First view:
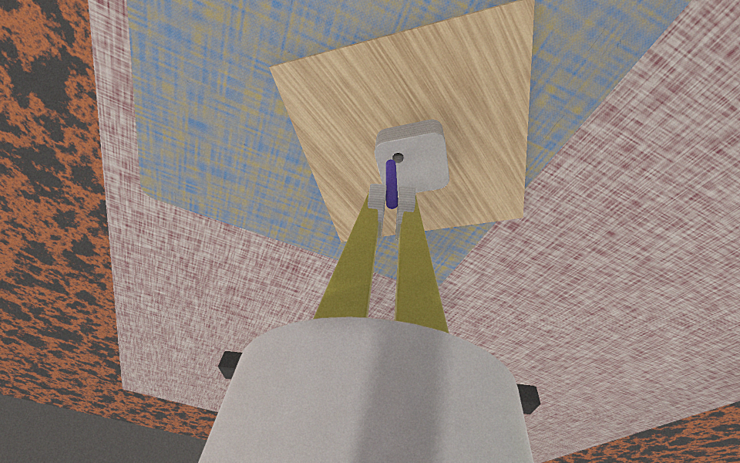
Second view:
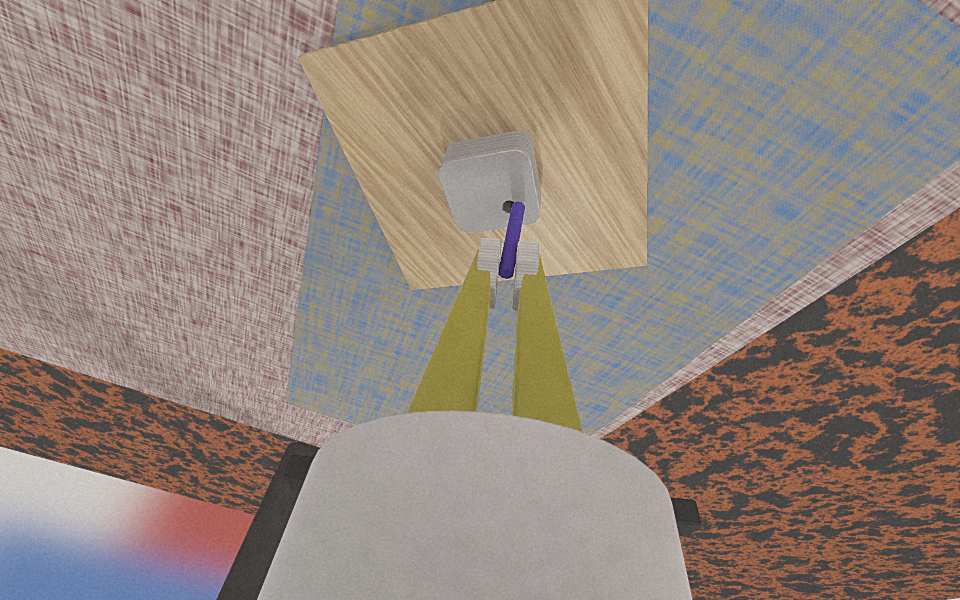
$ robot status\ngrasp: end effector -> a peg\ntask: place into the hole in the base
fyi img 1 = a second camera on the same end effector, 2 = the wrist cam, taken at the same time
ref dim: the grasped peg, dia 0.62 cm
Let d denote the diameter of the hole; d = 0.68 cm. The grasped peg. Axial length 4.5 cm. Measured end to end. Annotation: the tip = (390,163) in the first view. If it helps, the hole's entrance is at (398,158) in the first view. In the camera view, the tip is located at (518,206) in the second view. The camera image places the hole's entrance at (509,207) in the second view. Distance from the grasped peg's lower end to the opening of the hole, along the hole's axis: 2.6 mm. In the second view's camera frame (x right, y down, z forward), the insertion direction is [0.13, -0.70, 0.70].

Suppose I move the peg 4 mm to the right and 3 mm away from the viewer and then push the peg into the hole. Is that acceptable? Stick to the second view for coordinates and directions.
No. That move goes the wrong way. Tilt the peg's rear end 2° to the right and 3° toward the viewer, pivoting on its tip. Move the peg 4 mm to the left and 3 mm away from the viewer. Then slide it straight in.
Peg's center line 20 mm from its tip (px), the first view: (391,180)
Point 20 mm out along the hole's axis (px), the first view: (397,175)
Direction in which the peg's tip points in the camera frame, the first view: [0.03, -0.62, 0.79]
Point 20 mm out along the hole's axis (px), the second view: (505,232)
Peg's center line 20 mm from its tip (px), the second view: (513,234)
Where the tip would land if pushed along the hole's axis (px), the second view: (518,203)
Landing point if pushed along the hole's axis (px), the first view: (390,161)
